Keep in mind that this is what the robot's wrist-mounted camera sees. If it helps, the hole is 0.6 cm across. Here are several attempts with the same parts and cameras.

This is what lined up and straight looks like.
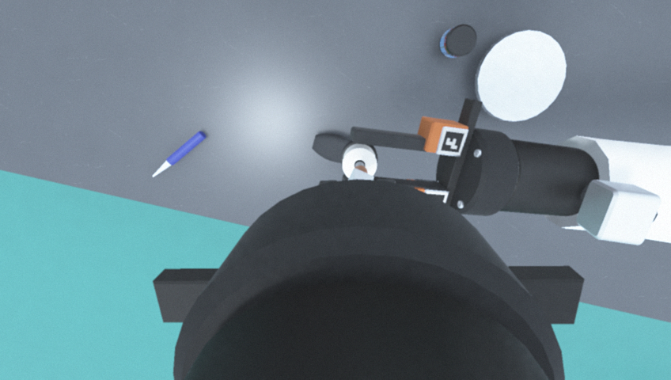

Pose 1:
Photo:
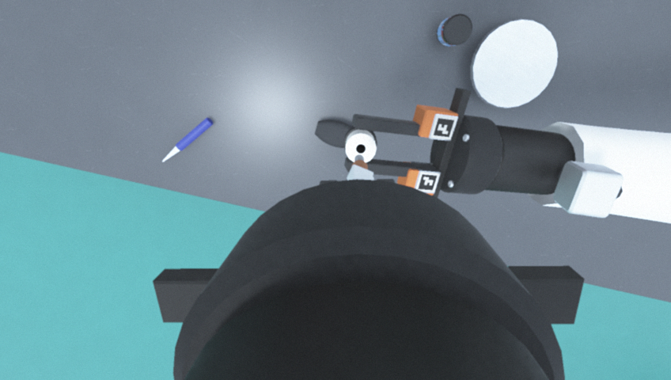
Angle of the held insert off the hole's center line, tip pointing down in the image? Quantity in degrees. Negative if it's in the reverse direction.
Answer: -3
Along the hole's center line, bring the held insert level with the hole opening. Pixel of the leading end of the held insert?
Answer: [358, 146]
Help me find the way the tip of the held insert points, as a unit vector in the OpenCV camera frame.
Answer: [0.05, -0.40, 0.91]

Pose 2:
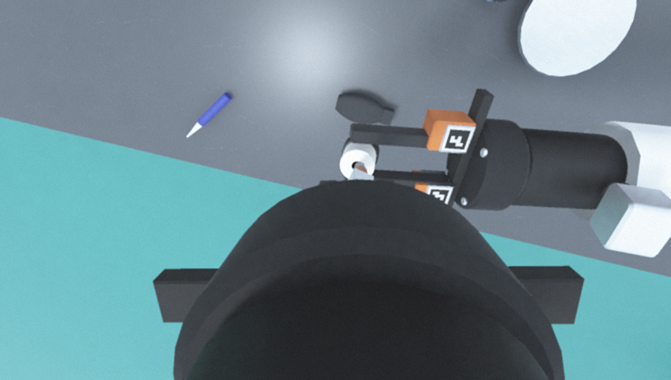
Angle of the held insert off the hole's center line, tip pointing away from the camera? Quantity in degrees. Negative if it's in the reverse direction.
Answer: 13
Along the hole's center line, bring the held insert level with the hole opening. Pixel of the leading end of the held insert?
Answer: [359, 165]
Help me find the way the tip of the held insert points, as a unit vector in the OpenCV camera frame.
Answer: [0.06, -0.32, 0.95]

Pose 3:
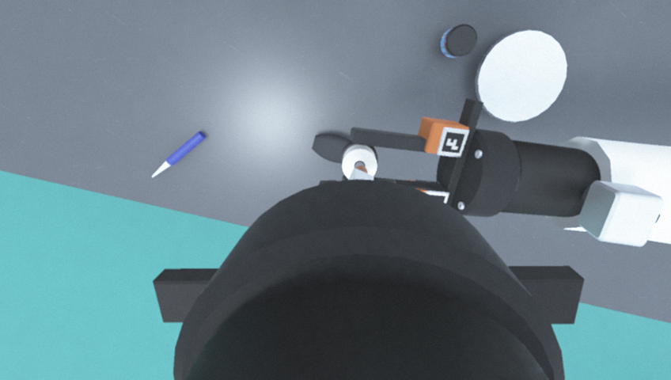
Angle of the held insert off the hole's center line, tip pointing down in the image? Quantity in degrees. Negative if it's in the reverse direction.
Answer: 0
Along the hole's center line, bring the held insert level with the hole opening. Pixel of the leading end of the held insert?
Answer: [359, 166]
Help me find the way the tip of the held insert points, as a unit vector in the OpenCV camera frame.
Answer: [0.06, -0.32, 0.95]

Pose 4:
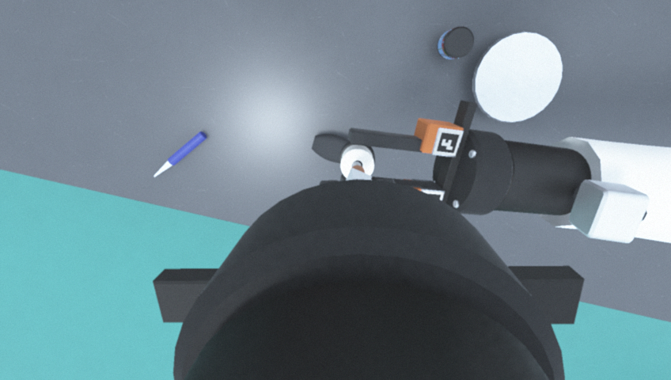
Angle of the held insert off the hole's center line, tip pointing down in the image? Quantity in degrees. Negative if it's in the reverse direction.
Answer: 0
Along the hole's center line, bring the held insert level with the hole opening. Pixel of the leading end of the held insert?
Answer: [356, 163]
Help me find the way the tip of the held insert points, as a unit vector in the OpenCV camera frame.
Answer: [0.02, -0.32, 0.95]

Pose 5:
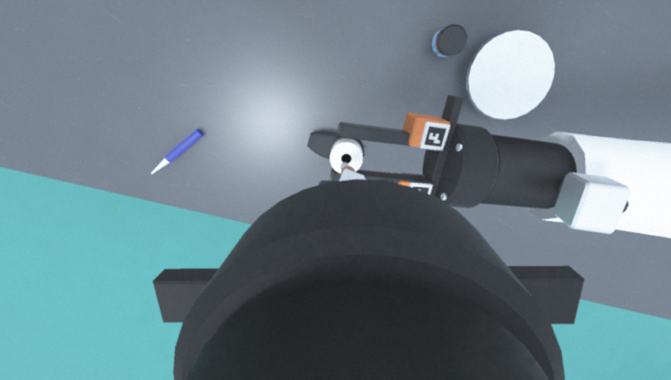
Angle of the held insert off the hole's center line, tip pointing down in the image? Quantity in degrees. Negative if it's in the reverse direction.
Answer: 0
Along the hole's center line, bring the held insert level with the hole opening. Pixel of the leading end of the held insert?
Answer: [345, 161]
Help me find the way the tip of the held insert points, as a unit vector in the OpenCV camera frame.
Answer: [-0.10, -0.31, 0.94]

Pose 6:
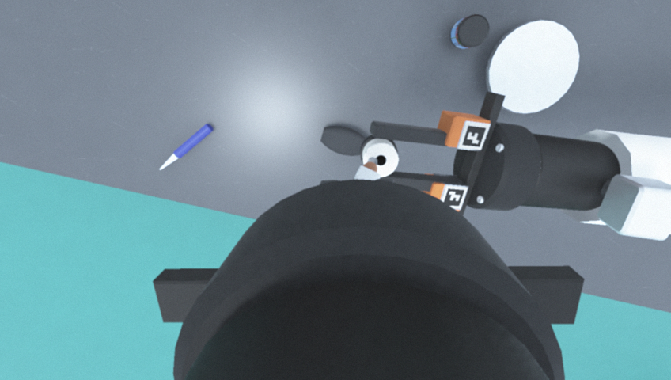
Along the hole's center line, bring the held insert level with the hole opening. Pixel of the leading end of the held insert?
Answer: [372, 160]
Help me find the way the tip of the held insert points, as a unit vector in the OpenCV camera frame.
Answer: [0.20, -0.37, 0.91]

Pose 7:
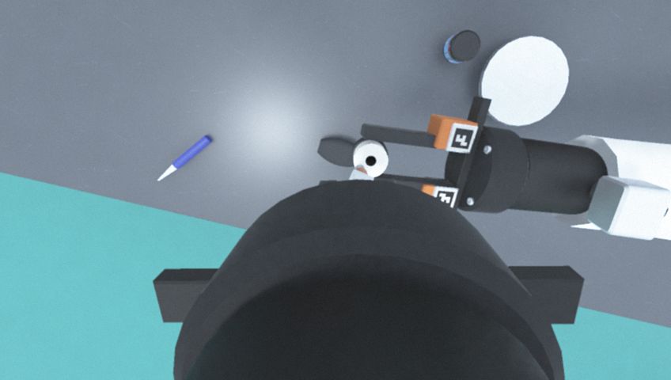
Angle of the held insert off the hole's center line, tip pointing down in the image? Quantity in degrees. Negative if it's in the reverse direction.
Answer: 0
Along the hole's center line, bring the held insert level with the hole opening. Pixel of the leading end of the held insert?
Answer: [359, 166]
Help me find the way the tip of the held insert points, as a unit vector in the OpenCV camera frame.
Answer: [0.06, -0.29, 0.96]
